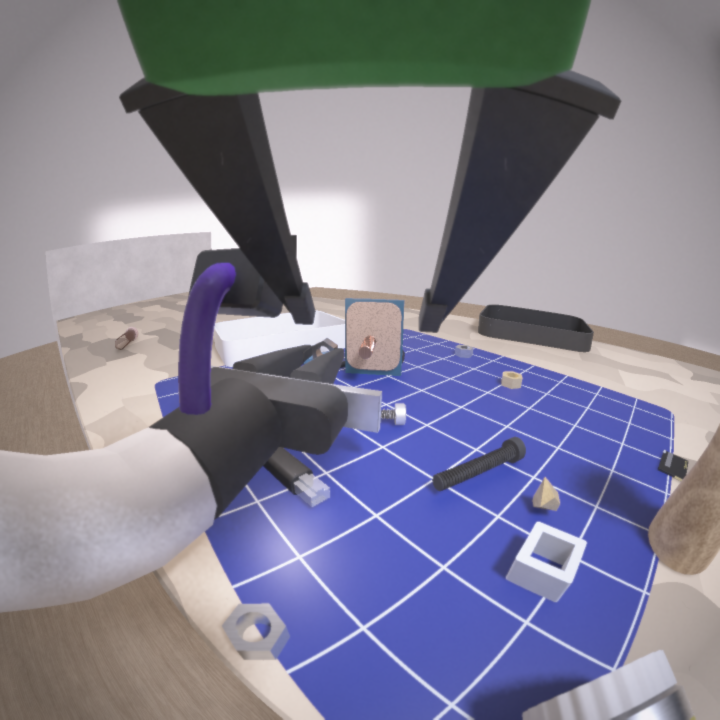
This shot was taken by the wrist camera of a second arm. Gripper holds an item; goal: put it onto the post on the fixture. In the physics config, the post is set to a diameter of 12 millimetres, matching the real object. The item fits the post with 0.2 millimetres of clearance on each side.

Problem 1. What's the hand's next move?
Swing the item's rear end 7° to the right, pivoting on its leading end. Shift the item 32.0 mm to the right and 1.9 mm toward the bottom of the picture. Then slide it straight on.

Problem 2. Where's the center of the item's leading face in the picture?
[327, 349]

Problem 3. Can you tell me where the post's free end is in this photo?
[365, 352]

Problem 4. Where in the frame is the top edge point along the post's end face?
[365, 346]

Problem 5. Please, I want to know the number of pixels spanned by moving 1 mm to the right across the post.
1.2

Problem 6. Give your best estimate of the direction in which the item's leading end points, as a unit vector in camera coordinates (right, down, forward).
[0.26, -0.32, 0.91]

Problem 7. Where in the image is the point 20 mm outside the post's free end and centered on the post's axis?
[361, 360]

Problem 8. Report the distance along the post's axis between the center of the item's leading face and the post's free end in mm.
Can't tell exactly from this far: roughly 0 to 16 mm. A closer look would help.

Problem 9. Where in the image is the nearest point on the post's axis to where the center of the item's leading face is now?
[364, 353]

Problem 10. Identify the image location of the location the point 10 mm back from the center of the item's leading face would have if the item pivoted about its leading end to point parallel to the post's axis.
[324, 353]
